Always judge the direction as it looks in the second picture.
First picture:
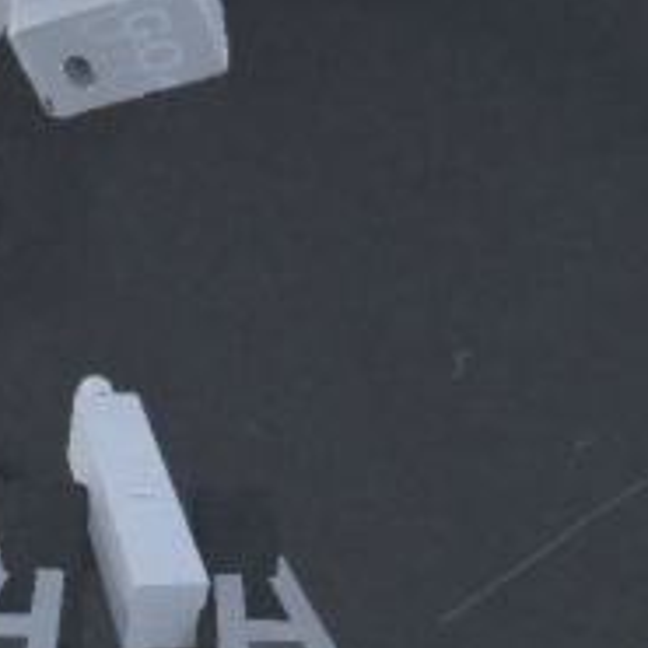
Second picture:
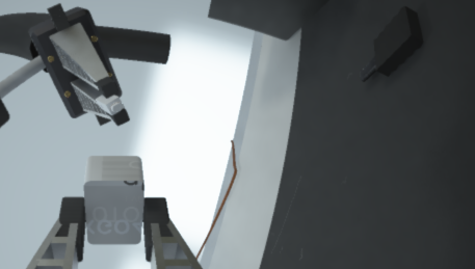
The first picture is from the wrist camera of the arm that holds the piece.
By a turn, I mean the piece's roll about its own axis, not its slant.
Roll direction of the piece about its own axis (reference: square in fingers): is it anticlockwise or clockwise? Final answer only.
Anticlockwise
